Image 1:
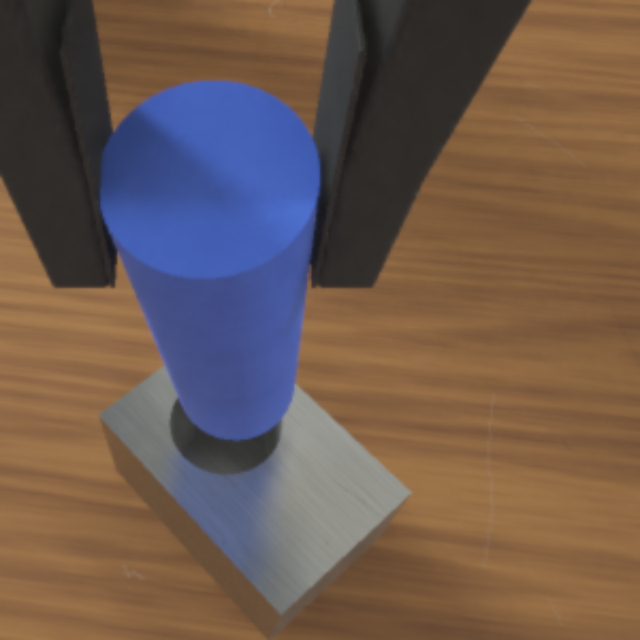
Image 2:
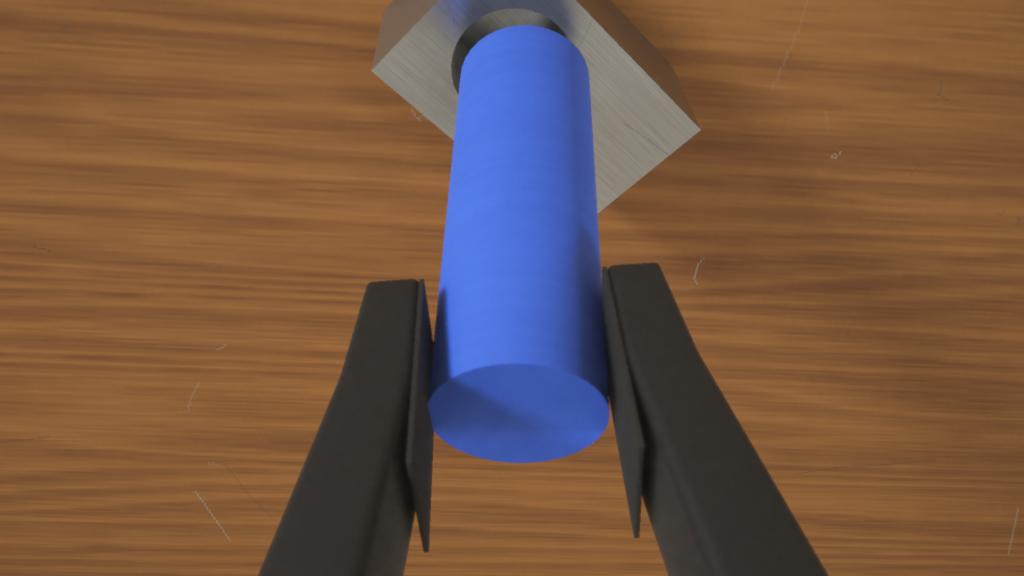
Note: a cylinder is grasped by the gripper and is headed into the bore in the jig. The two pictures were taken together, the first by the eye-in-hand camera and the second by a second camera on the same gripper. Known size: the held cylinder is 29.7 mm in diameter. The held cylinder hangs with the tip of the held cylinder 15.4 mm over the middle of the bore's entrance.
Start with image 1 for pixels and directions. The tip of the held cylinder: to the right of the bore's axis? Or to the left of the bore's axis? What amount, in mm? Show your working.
Leading end at (235, 383), bore at (226, 422)
Gap along the axis ≈ 15.4 mm
Pushed straight in, it lands at (234, 410)
Its miss has a component of 7.5 px to the right
Scale that way ≈ 3.67 px/mm
Offset = 7.5 / 3.67 = 2.0 mm
So: 2.0 mm right
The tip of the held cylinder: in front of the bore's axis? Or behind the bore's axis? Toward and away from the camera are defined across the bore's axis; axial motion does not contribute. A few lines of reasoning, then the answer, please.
Image 1: leading end at (235, 383), bore at (226, 422)
Image 2: leading end at (524, 82), bore at (513, 69)
Let g be the gap along the axis, d the offset away from image 1's camera, and s the offset to the right in image 1
s ≈ 2.1 mm
In image 1 it looks 10.0 mm out along the axis: 0.43 g + 0.9 d - 0.01 s = 10.0
In image 2 it looks 3.1 mm out along the axis: 0.41 g - 0.91 d + 0.08 s = 3.1
Solving: g = 15.5 mm, d = 3.7 mm
So: behind
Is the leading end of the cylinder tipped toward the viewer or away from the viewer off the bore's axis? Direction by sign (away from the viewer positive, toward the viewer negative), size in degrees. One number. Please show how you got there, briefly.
If it were straight, the cylinder would be seen about 29° from end-on
It's seen about 18° from end-on
Its rear end leans 29 - 18 = 11° toward the viewer, so its leading end points away from the viewer
So: 11
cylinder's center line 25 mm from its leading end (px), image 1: (231, 348)
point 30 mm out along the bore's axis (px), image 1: (228, 366)
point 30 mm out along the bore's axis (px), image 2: (518, 126)
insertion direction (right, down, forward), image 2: [-0.04, -0.61, 0.79]
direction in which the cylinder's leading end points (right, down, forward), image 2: [0.02, -0.76, 0.65]
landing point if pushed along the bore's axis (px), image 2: (521, 55)
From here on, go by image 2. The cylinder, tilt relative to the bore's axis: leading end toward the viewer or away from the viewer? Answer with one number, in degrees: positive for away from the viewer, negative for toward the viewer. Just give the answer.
-11
